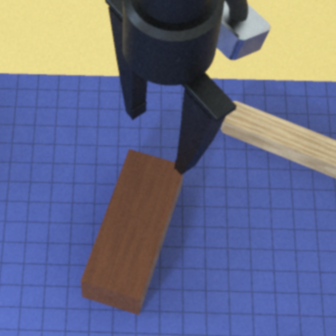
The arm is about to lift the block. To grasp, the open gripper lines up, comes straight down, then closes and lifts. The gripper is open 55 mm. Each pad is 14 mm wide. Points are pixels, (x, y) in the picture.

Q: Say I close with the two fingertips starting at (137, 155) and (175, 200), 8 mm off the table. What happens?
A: A finger hits the block on the way in.
